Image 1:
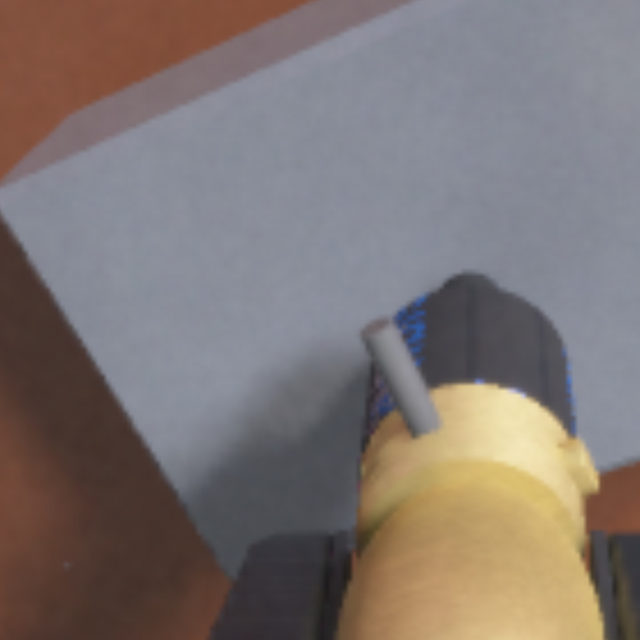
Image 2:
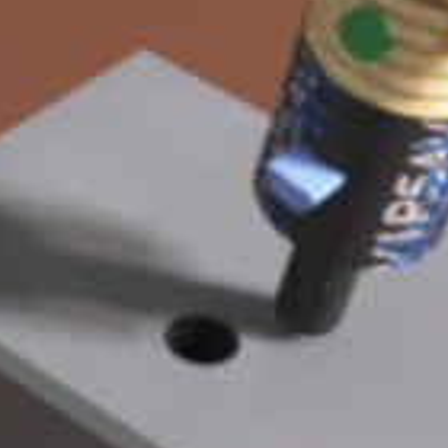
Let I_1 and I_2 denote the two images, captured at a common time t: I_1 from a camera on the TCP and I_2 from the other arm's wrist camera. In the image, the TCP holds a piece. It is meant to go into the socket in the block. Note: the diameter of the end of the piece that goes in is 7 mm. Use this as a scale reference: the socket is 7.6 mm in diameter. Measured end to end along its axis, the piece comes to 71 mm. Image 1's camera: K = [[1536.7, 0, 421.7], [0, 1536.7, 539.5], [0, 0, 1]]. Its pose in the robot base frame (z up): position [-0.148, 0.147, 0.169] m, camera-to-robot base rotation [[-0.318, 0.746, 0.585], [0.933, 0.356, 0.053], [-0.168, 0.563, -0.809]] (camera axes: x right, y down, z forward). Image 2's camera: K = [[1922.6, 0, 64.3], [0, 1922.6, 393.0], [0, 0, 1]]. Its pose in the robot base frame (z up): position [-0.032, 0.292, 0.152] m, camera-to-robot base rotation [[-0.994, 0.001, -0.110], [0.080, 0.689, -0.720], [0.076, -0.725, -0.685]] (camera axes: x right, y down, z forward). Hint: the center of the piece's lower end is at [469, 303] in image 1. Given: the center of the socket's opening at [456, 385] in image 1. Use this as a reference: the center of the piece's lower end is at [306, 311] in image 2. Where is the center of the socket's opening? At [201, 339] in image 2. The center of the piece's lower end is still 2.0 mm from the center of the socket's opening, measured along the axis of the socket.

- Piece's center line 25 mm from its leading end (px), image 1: [469, 424]
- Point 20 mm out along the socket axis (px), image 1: [425, 486]
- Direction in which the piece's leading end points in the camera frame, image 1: [0.03, -0.55, 0.83]
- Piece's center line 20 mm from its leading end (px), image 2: [361, 166]
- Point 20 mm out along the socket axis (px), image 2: [228, 177]
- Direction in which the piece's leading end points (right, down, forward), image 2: [-0.15, 0.63, 0.76]
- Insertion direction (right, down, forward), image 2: [-0.08, 0.72, 0.68]
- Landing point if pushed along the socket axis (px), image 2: [303, 326]
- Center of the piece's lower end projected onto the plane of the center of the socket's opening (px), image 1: [472, 294]
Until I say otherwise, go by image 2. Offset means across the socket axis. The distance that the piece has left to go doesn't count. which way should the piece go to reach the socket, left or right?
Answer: left
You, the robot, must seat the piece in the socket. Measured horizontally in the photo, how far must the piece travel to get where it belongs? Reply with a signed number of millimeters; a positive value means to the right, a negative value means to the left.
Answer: -9.7 mm
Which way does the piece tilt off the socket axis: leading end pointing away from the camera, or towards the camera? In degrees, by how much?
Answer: 6° away
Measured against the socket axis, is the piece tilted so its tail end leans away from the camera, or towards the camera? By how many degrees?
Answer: 6° towards
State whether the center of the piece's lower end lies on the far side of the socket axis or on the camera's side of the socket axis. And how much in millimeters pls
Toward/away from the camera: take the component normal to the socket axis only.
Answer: 4.9 mm to the far side
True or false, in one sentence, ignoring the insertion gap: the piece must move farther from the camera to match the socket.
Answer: False, it must not move farther from the camera.
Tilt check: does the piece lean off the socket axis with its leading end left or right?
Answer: Left
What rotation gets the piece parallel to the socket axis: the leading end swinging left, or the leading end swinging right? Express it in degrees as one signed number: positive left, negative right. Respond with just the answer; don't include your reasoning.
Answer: -6
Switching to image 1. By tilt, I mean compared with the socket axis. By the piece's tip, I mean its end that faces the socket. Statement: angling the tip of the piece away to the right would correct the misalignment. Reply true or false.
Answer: true
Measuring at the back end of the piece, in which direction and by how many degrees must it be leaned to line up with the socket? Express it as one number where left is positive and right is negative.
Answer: +8°
